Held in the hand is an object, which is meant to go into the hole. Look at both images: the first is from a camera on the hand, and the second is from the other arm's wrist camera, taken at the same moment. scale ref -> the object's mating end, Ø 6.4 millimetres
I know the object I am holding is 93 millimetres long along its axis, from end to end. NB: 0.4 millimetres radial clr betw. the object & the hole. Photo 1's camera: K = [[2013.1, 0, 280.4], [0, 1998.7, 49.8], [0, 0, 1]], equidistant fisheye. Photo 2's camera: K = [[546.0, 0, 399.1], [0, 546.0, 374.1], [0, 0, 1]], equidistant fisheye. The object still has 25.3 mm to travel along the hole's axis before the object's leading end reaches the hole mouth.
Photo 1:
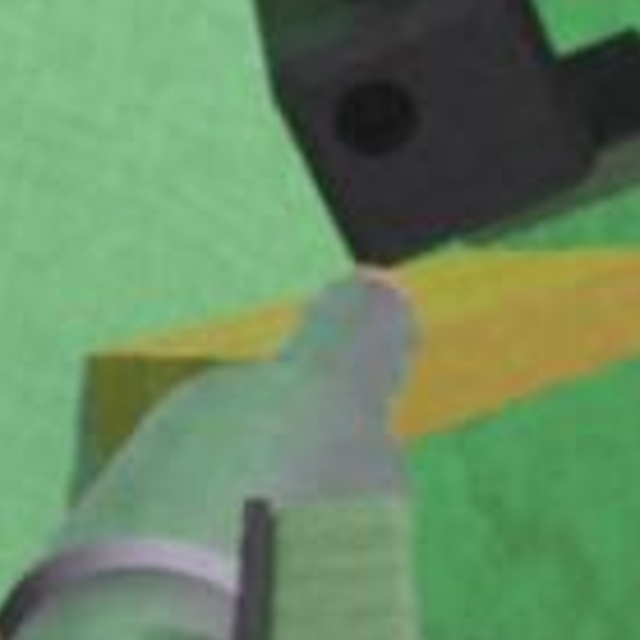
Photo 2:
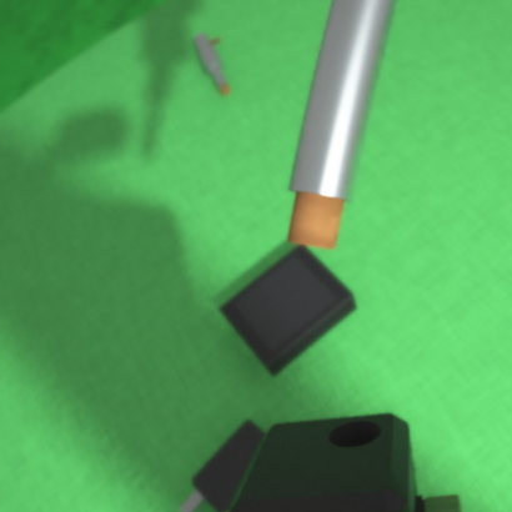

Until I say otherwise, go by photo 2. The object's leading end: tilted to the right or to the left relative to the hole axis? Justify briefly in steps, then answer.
Leading end at (310, 245)
30 mm back along its center line: (357, 29)
If it were straight, that would be at (279, 21)
The difference has a component of 78.0 px to the right
At about 7.79 px/mm, that's 78.0 / 7.79 = 10.0 mm
Its rear end leans asin(10.0 / 30) = 19° that way, so its leading end points to the left
Answer: Left
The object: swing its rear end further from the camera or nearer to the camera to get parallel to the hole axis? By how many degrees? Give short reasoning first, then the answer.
If it were straight, the object would be seen about 82° from end-on
It's seen about 88° from end-on
Its rear end leans 88 - 82 = 6° further from the camera, so its leading end points nearer to the camera
Answer: Nearer, 6°
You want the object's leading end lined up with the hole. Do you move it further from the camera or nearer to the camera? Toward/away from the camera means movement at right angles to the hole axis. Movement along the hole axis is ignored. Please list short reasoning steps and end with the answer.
Photo 2: leading end at (310, 245), hole at (354, 433)
Photo 1: leading end at (372, 309), hole at (375, 119)
Let g be the gap along the axis, d the offset away from photo 2's camera, and s the offset to the right in photo 2
s ≈ -1.5 mm
In photo 2 it looks 24.8 mm out along the axis: 0.88 g + 0.47 d + 0.01 s = 24.8
In photo 1 it looks -4.4 mm across the axis (right is positive): -0.95 d - 0.3 s = -4.4
Solving: g = 25.5 mm, d = 5.1 mm
Answer: Nearer
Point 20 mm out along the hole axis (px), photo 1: (409, 224)
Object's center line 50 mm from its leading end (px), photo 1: (228, 576)
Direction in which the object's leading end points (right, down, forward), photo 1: [0.19, -0.15, 0.97]
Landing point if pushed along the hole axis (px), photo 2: (340, 419)
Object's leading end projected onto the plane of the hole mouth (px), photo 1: (335, 165)
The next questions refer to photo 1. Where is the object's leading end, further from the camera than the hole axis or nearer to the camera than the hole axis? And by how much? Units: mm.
Further, 3.1 mm
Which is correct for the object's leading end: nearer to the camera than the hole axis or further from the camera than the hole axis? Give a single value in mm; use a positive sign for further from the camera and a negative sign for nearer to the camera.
3.1
